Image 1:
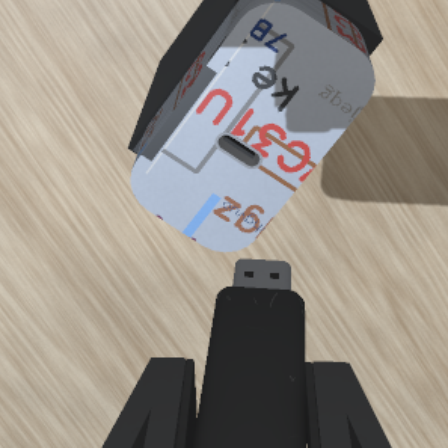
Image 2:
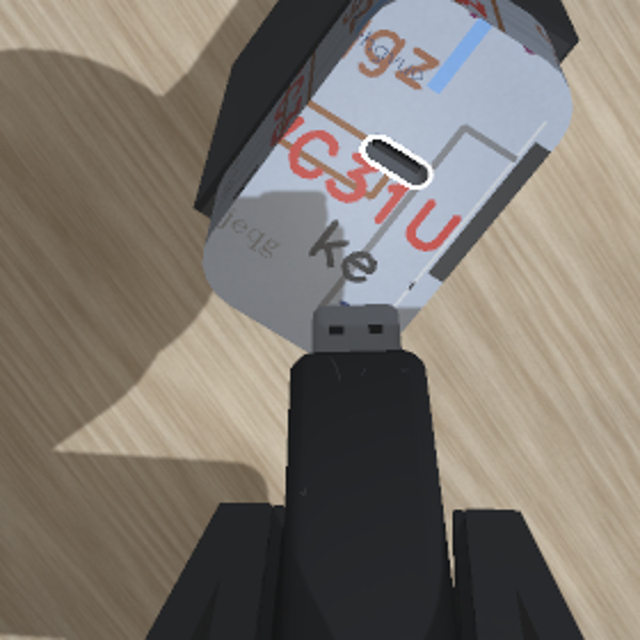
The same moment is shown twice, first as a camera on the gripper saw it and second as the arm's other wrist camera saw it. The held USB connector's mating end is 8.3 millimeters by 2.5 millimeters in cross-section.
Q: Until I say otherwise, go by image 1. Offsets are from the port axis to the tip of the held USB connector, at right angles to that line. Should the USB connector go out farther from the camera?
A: No
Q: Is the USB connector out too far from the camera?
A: Yes
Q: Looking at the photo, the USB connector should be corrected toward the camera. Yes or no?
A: Yes
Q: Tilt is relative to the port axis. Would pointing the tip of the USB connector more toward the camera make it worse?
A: No
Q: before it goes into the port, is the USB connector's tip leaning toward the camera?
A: no
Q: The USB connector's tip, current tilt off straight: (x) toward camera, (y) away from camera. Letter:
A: y
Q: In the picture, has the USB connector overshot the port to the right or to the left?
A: It has overshot to the right.
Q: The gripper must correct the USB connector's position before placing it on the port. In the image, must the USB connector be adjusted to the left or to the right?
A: To the left
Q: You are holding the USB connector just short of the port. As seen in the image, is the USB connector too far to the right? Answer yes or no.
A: Yes
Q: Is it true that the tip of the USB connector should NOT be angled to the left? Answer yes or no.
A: no
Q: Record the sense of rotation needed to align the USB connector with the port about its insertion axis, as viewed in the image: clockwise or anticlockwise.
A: clockwise
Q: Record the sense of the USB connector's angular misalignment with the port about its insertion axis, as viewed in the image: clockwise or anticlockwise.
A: anticlockwise
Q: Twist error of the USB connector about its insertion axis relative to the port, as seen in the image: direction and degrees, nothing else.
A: counterclockwise 36°
